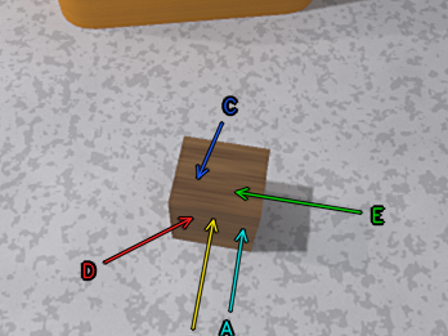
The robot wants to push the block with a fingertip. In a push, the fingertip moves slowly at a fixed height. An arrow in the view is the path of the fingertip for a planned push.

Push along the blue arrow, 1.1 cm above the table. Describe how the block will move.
It slides, and turns counterclockwise by about 15° (seen from above).

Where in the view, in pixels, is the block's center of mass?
[218, 196]

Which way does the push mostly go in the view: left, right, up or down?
down

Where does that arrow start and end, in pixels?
From [222, 123] to [198, 177]
